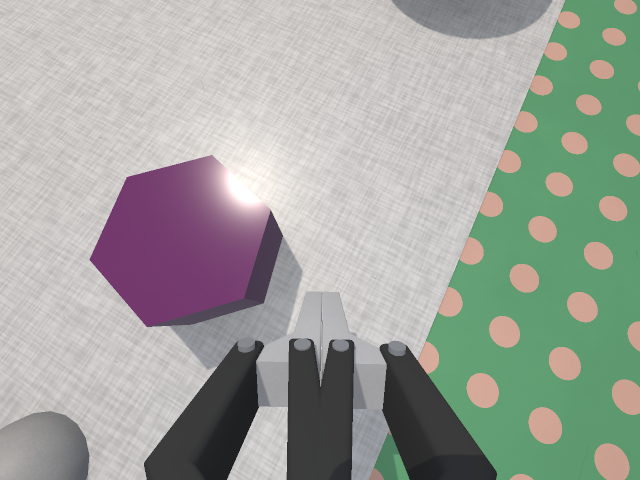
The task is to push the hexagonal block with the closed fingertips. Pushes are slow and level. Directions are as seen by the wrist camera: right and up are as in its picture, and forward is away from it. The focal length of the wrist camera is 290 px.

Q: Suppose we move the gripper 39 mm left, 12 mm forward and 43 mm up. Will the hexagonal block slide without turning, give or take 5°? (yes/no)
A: no
